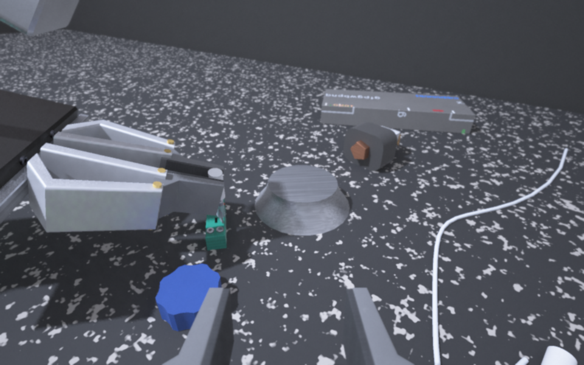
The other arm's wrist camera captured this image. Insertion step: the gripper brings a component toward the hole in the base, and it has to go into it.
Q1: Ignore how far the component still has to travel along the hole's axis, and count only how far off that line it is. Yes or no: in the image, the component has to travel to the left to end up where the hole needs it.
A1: Yes
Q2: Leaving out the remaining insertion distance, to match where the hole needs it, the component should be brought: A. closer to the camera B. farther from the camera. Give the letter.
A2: B
